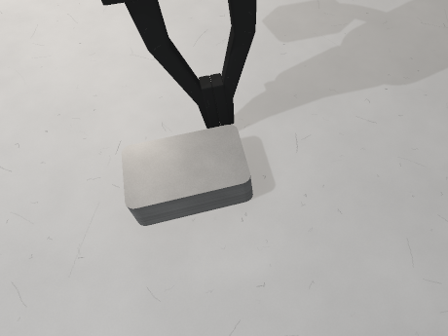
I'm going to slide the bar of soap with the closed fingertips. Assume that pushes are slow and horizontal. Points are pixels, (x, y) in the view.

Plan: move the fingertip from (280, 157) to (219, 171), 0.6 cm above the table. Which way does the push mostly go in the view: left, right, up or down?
left

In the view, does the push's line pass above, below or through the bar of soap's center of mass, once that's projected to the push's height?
Through it

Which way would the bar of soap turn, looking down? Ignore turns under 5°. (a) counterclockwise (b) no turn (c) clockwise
b
